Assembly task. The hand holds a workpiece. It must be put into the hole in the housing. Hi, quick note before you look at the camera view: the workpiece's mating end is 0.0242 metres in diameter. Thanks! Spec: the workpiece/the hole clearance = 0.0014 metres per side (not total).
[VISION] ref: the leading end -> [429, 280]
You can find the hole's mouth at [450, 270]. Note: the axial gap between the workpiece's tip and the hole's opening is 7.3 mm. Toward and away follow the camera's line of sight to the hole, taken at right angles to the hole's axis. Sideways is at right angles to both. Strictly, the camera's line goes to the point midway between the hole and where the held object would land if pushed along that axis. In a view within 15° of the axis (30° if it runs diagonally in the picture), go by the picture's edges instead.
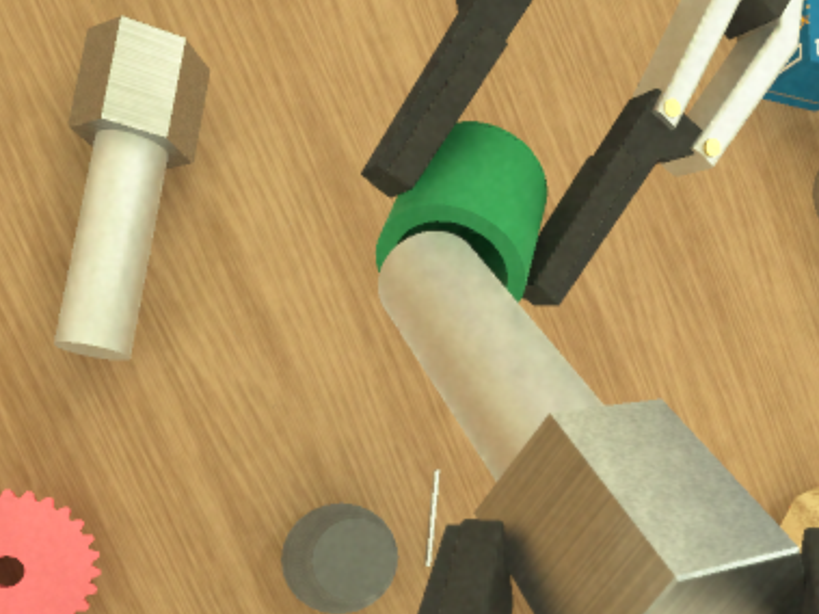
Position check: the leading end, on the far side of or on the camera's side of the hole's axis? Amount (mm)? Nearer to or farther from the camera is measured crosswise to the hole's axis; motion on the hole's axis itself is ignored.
camera's side, 1 mm
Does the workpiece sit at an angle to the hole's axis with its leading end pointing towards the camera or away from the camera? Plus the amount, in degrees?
away, 20°
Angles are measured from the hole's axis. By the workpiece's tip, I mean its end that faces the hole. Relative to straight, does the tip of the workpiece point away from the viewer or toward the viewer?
away
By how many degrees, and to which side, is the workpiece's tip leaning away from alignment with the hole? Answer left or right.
28 degrees, left
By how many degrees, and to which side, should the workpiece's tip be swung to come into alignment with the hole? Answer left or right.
28 degrees, right
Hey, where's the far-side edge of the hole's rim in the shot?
[436, 310]
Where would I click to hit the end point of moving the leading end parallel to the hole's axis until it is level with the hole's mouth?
[436, 261]
